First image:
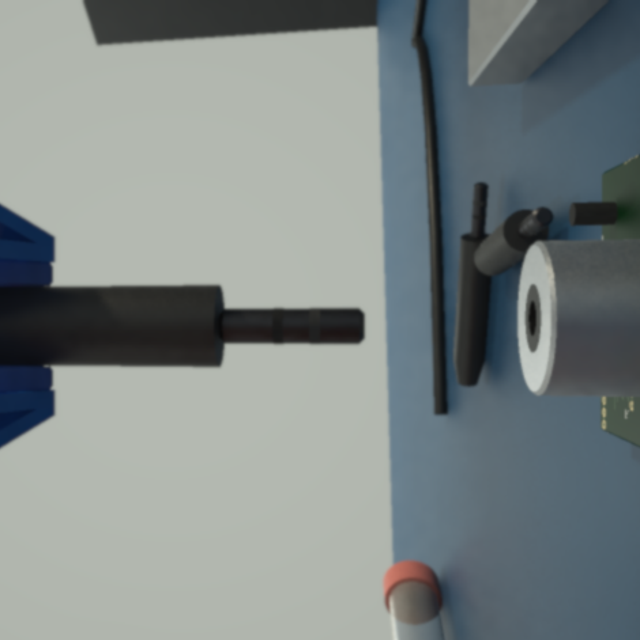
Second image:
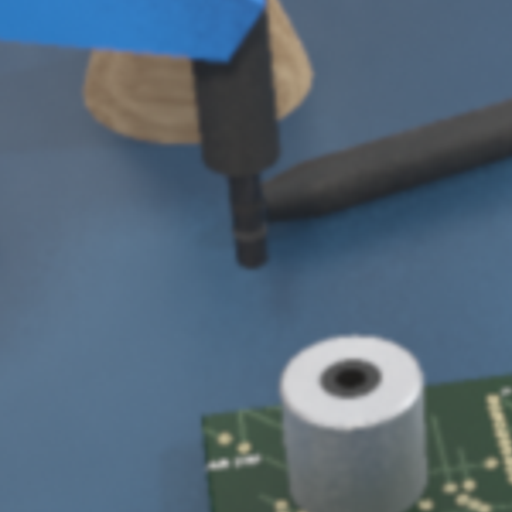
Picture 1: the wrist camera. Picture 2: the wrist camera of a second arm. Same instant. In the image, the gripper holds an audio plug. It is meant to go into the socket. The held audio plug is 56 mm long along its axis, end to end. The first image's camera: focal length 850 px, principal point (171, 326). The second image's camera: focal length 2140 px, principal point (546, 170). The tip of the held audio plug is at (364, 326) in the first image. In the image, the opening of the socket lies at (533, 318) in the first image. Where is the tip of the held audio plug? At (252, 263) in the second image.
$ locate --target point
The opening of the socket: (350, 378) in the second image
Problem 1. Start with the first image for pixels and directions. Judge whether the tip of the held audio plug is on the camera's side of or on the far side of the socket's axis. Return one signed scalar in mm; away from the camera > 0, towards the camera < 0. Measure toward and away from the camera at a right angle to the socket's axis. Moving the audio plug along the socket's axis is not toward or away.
-9.5
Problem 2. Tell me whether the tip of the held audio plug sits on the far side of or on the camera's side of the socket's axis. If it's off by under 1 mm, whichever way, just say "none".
camera's side
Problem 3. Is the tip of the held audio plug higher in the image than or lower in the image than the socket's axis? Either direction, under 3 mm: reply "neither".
neither
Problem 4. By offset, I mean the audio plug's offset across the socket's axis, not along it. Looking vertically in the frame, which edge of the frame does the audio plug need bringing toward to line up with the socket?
The top edge
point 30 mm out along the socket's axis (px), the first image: (242, 318)
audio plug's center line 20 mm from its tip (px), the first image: (160, 326)
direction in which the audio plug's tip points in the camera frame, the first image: [0.98, 0.00, -0.19]
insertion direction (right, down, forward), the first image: [0.98, 0.00, -0.19]
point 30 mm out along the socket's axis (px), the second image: (334, 156)
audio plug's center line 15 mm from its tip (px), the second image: (240, 146)
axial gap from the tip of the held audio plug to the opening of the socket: 17.2 mm
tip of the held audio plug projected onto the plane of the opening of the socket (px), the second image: (265, 386)
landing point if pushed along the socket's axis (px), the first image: (556, 326)
